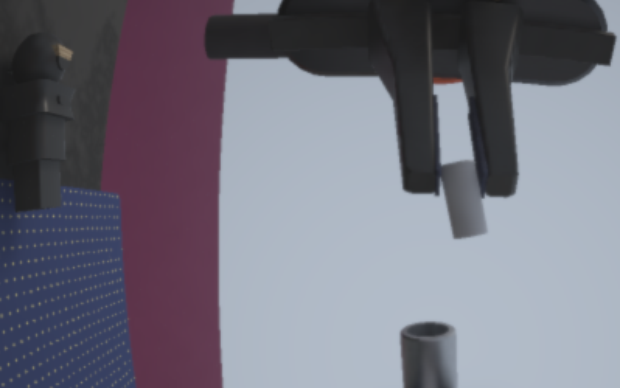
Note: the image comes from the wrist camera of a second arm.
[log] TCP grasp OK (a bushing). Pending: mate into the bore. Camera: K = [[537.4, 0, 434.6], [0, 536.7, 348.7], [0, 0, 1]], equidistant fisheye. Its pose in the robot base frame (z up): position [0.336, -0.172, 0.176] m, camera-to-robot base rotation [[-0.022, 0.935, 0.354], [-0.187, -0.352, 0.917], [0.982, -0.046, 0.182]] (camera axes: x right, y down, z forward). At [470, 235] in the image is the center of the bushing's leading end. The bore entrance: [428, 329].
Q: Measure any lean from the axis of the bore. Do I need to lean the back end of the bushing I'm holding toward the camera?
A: Yes.
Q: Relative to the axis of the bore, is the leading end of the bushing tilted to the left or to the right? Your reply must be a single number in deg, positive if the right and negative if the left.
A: 9.8
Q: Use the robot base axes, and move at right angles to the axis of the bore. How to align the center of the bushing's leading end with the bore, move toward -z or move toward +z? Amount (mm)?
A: 9.2 mm -z
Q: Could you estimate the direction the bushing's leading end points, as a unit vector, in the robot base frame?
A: [0.97, -0.14, 0.20]
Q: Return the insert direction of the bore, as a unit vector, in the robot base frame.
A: [1.00, 0.00, 0.06]
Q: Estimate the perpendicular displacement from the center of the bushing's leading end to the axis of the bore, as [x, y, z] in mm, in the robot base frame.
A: [0.5, 0.6, -9.2]
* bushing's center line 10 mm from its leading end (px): [460, 186]
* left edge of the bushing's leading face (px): [453, 239]
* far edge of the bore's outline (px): [428, 323]
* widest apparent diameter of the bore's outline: 43 px
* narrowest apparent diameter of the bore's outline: 14 px
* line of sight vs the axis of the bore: 70.8°
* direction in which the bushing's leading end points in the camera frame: [0.20, 0.95, 0.25]
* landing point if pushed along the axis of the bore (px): [472, 326]
